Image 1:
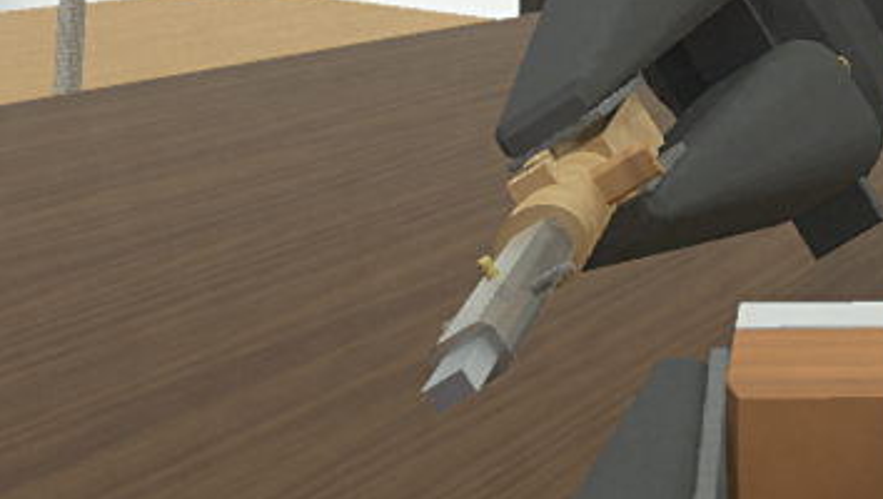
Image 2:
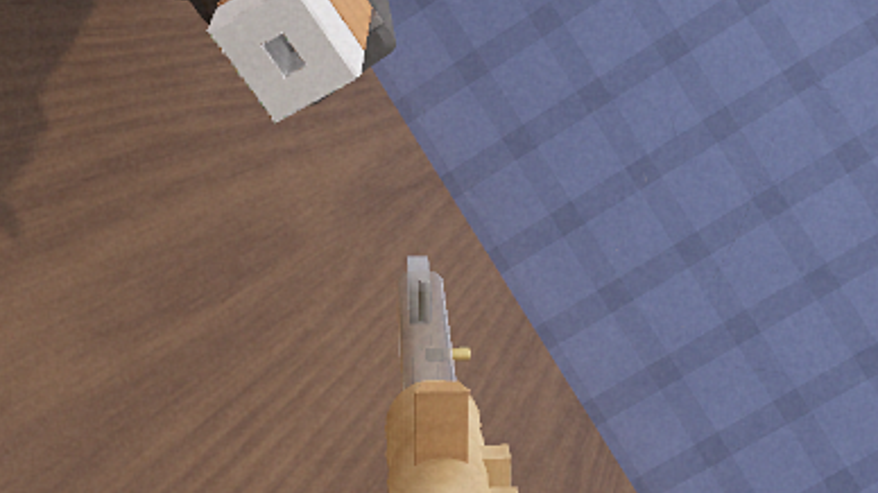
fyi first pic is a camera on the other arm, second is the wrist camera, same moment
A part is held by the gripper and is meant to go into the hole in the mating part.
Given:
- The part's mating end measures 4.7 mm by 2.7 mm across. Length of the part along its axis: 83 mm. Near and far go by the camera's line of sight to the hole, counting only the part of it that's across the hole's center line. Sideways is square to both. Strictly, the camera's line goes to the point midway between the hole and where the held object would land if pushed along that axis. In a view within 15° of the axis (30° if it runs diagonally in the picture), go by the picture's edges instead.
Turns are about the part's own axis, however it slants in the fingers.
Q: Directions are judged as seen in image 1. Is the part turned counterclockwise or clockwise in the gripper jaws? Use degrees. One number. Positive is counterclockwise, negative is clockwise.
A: 0
